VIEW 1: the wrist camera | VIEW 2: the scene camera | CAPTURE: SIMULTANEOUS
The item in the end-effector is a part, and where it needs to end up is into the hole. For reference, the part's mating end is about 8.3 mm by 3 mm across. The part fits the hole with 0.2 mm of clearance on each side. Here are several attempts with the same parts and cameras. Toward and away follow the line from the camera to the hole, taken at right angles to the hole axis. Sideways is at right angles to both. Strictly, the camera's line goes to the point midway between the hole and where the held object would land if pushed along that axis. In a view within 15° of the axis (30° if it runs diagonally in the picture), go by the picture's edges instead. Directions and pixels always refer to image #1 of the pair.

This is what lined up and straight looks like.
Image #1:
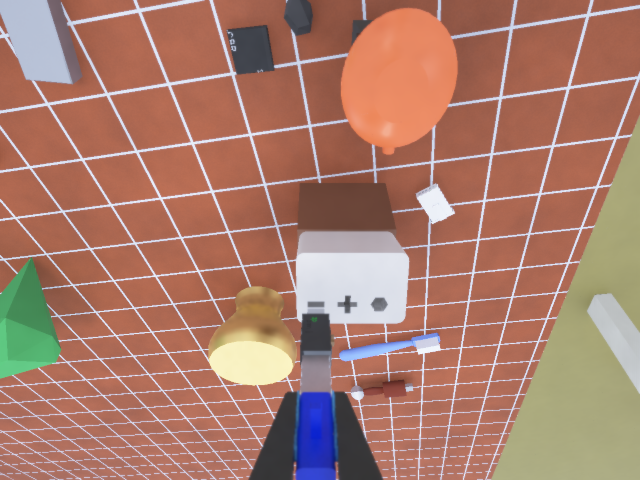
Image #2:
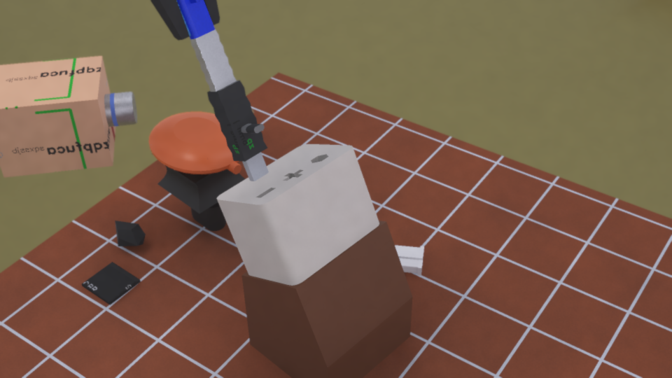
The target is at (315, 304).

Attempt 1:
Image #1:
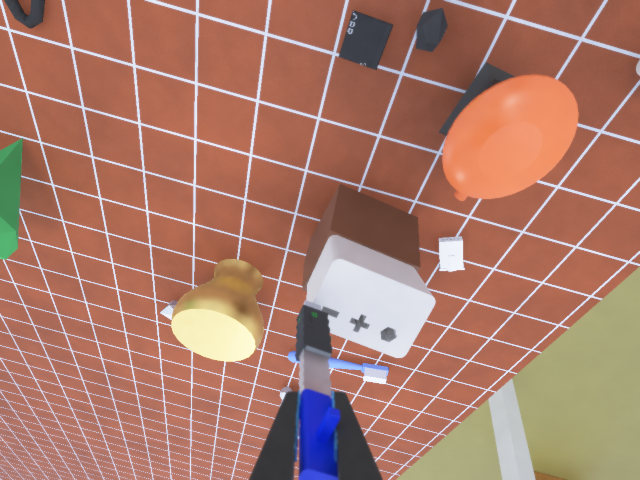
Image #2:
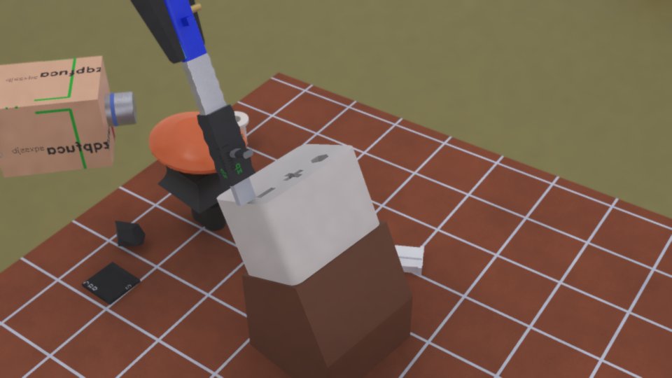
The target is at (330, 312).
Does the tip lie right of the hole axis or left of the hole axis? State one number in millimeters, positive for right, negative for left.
-8.7

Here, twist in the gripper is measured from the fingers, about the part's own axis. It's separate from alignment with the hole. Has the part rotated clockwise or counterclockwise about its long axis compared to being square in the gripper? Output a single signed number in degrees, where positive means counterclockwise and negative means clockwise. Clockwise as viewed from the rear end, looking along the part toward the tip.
-22.9

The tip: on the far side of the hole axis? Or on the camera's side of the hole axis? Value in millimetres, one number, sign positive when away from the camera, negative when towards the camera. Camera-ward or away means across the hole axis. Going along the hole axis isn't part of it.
-4.8

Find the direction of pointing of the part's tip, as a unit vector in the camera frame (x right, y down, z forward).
[-0.03, -0.33, 0.94]

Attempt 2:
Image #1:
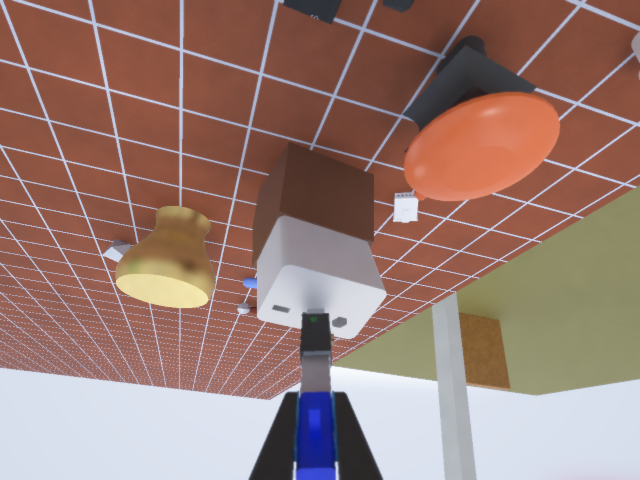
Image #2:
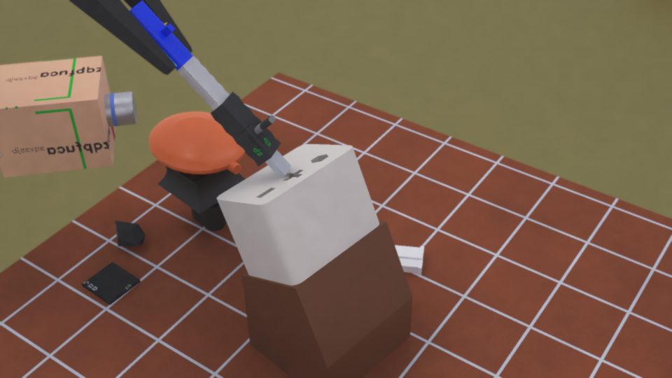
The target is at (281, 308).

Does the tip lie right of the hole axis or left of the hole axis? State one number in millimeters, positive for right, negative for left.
+16.6

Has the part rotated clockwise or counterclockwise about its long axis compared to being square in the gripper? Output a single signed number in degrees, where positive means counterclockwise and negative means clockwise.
+2.2

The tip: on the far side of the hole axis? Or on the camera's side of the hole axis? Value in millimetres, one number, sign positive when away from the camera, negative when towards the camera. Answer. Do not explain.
+3.5

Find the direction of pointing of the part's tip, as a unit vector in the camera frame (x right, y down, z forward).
[0.00, -0.28, 0.96]

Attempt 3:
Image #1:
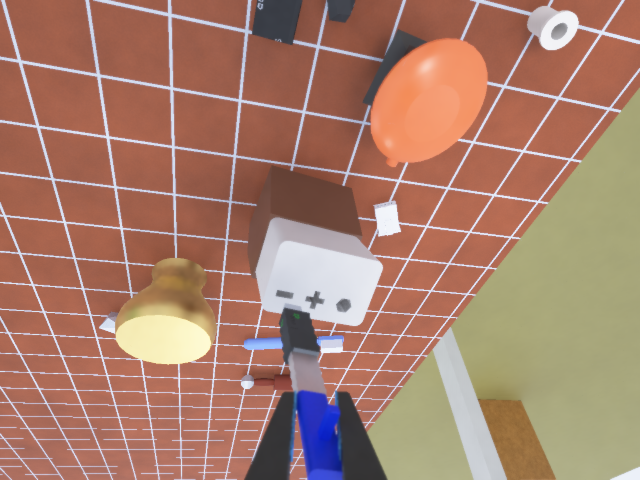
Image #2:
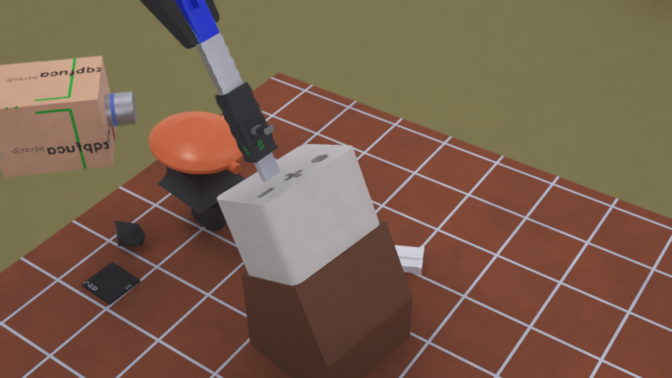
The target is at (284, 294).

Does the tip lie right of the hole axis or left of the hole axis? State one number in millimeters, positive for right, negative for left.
+1.4

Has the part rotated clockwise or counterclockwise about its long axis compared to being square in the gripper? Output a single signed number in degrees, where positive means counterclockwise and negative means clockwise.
-18.2

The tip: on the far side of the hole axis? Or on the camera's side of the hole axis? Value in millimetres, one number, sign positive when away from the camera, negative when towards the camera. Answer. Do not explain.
+4.5

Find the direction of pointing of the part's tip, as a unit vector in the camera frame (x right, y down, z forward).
[-0.16, -0.32, 0.94]

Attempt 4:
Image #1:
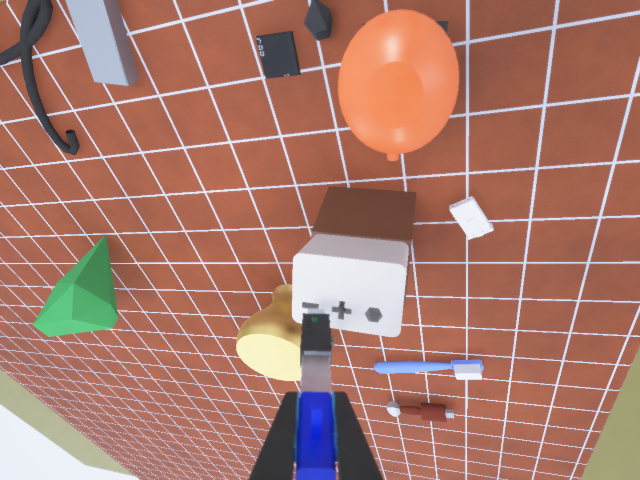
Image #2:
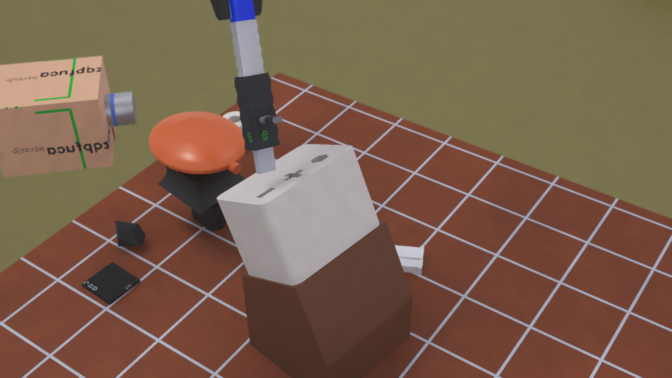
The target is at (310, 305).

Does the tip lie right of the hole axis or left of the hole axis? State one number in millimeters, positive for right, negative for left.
+3.7

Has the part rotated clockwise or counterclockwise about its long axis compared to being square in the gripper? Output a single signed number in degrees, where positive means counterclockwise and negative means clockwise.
-1.5

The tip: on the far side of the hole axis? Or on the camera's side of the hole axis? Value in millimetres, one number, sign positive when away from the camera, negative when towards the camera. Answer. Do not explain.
-3.2

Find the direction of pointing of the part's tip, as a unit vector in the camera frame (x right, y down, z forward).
[0.00, -0.28, 0.96]
